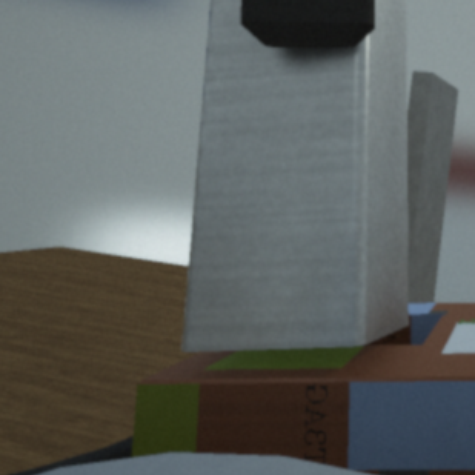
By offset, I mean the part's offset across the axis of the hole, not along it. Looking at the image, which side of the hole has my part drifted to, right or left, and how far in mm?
Left, 6.6 mm
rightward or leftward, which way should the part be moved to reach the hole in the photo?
rightward
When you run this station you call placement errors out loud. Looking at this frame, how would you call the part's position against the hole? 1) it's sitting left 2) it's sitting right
1
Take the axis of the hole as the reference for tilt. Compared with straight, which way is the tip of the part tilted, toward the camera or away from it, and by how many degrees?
Toward the camera, 5.3°
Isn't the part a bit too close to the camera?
Yes
